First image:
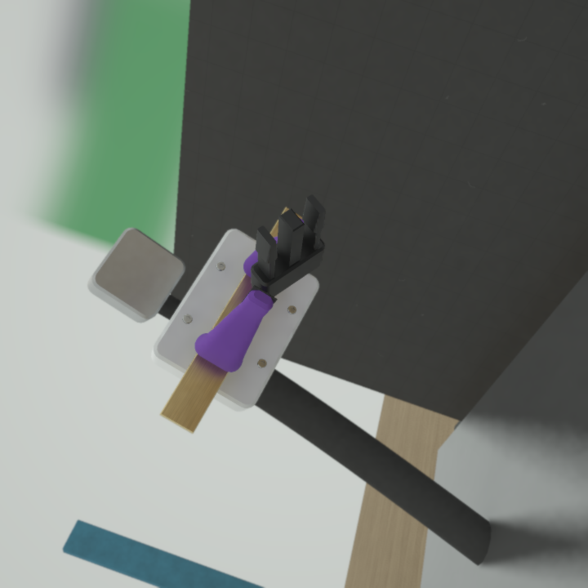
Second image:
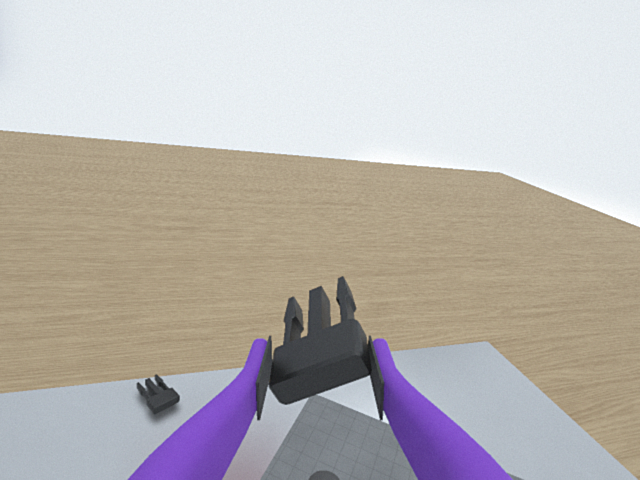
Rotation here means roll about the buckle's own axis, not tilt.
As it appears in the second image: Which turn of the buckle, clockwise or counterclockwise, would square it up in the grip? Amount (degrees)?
Clockwise, 26°

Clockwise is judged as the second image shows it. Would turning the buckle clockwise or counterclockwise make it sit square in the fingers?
Clockwise

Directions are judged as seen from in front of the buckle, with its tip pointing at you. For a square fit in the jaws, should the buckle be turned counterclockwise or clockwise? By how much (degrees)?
Counterclockwise, 26°
